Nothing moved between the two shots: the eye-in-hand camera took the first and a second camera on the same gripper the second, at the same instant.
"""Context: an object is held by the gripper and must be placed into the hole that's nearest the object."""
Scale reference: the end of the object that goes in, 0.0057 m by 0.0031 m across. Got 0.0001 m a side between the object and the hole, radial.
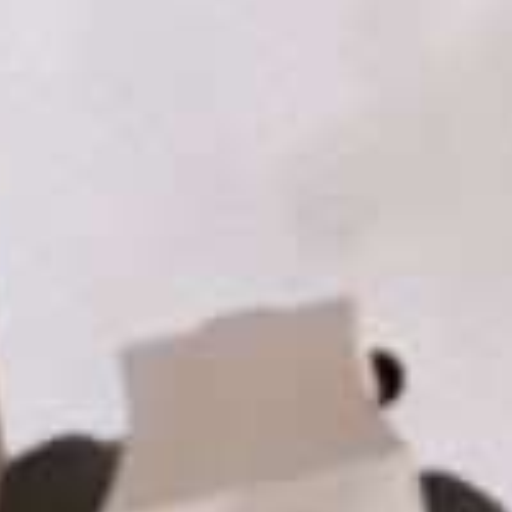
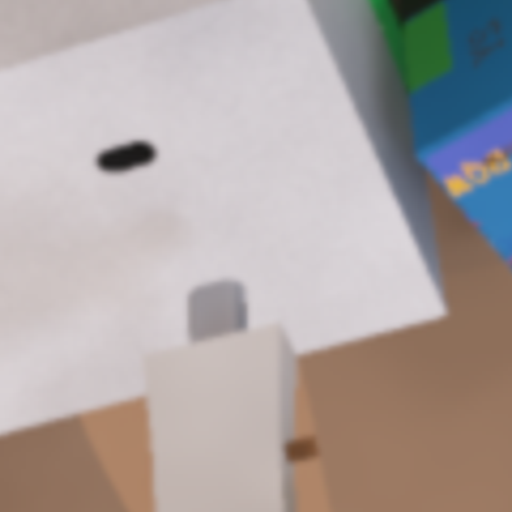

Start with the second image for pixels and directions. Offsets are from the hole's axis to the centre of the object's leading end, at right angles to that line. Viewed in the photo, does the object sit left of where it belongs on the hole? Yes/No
No
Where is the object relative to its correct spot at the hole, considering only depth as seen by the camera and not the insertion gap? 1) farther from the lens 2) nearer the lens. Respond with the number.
1
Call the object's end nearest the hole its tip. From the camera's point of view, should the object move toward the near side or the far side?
Toward the near side.
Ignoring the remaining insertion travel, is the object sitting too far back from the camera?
Yes.
